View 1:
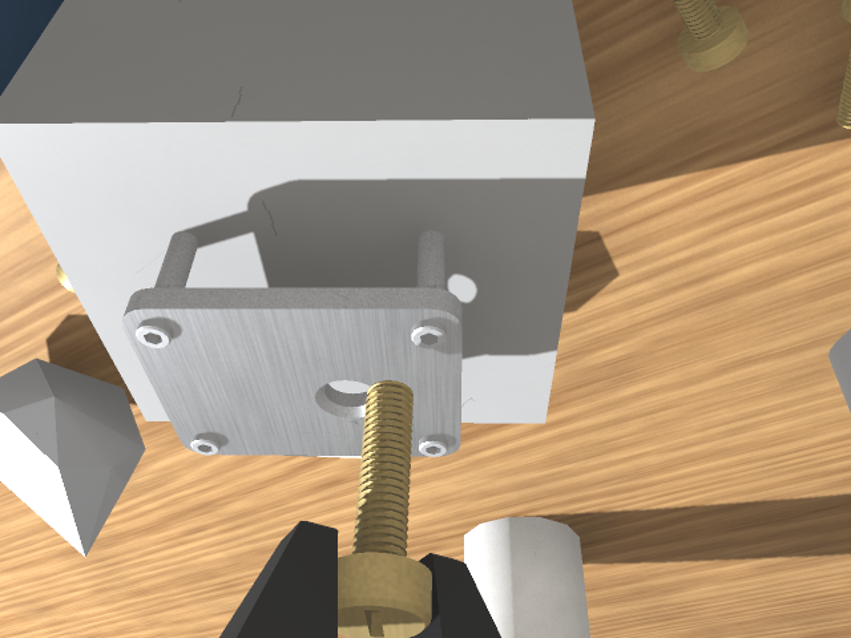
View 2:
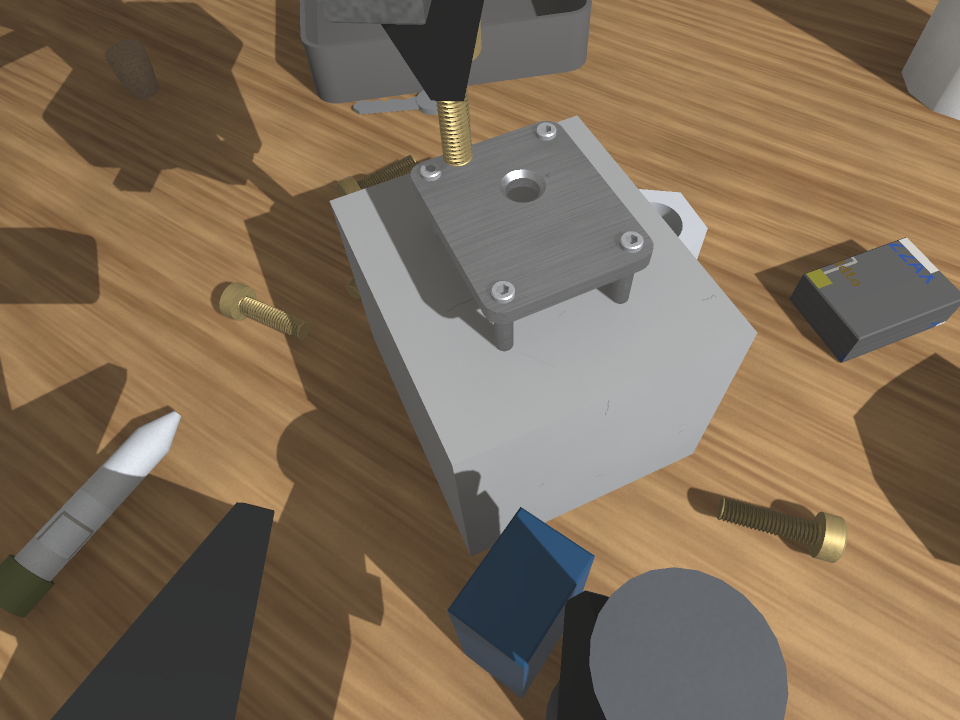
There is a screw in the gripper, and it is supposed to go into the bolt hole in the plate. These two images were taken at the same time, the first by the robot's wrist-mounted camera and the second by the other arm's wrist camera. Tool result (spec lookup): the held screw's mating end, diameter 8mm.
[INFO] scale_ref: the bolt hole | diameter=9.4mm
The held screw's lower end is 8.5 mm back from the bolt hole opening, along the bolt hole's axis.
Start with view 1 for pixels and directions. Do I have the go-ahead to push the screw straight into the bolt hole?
No. Move the screw 0.0072 m to the left and 0.0155 m further from the camera. Then slide it straight in.

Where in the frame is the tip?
[390, 393]

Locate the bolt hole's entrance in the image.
[348, 399]

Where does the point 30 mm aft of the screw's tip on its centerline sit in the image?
[378, 567]

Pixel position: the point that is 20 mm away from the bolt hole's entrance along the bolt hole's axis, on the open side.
[338, 496]

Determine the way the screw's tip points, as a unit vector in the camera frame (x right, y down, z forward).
[0.03, -0.76, 0.65]

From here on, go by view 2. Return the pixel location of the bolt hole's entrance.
[522, 185]

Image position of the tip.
[457, 157]

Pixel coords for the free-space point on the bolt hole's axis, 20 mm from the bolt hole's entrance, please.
[523, 124]

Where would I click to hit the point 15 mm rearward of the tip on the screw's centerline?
[453, 108]

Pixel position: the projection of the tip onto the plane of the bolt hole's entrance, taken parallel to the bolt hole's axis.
[460, 181]

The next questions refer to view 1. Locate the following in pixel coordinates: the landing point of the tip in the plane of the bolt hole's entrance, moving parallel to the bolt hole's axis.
[393, 352]
